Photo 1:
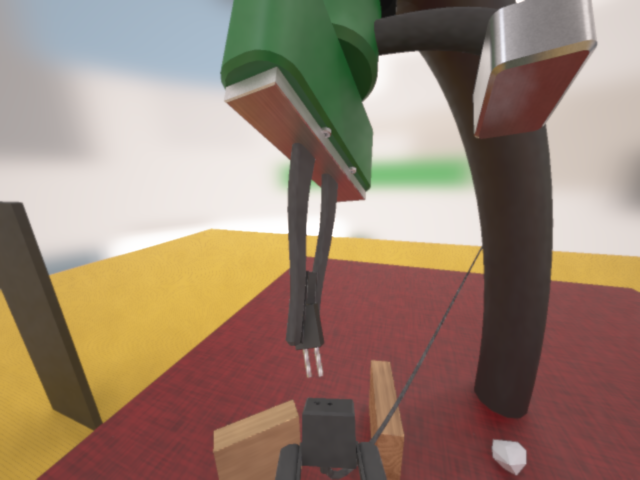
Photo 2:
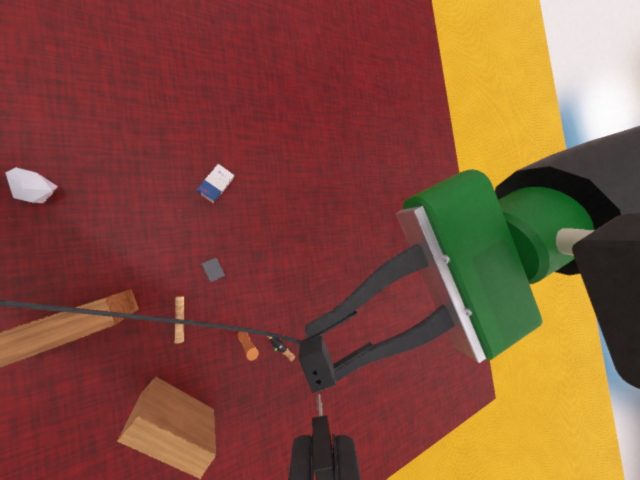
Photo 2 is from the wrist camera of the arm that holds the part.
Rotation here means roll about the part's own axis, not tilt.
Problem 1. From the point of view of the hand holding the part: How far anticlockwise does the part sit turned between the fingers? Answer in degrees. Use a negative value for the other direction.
8.6
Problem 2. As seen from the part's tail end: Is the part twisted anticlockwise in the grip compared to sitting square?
Yes
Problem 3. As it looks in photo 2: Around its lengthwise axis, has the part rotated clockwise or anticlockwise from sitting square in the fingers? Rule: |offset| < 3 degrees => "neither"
Anticlockwise
